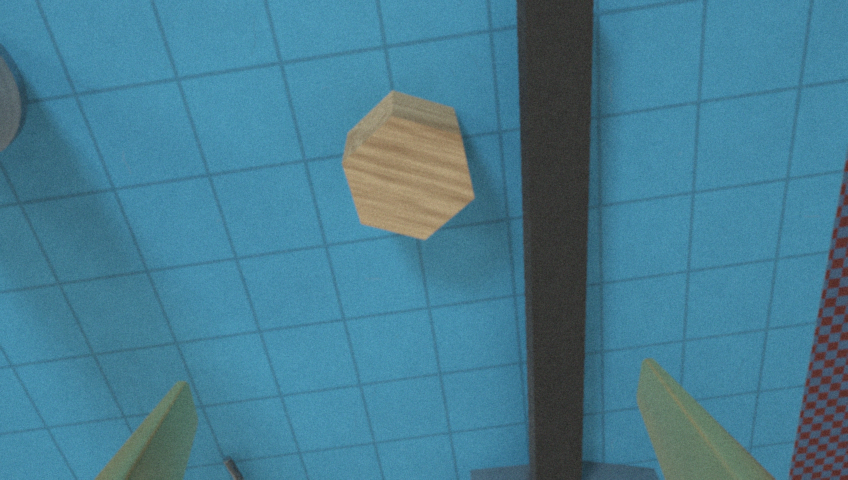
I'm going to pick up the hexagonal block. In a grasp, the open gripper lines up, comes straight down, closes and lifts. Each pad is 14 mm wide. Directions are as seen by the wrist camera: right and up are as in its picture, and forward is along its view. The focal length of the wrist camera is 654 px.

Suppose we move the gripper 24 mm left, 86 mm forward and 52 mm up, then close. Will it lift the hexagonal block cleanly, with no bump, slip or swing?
Yes.

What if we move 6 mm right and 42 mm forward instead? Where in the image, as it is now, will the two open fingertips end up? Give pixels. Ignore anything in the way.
[263, 363] and [611, 347]

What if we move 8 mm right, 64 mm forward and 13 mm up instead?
[285, 313] and [598, 298]

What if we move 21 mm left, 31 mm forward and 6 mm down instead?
[155, 396] and [525, 378]

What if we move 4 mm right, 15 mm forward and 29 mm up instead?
[231, 270] and [636, 252]

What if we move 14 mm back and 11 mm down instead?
[169, 470] and [661, 444]

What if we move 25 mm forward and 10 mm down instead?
[226, 415] and [608, 396]
